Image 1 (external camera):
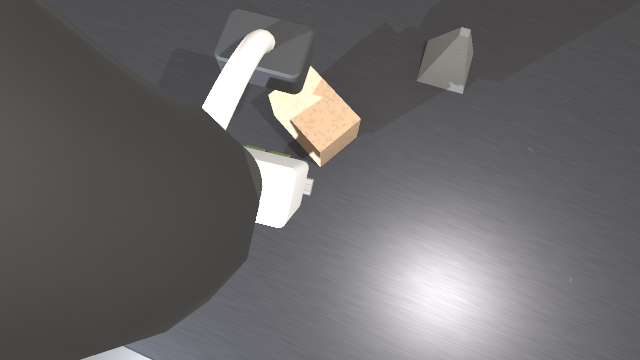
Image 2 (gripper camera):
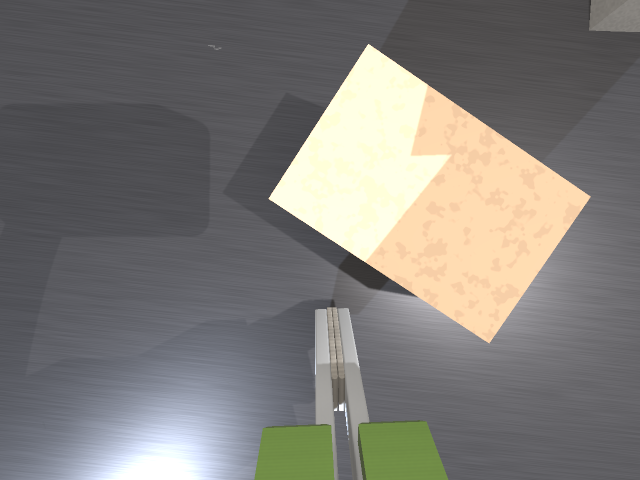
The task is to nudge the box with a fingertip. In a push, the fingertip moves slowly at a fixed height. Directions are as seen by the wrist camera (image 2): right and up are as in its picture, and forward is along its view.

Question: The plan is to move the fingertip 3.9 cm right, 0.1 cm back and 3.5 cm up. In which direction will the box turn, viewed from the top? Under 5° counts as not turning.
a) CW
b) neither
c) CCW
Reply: c
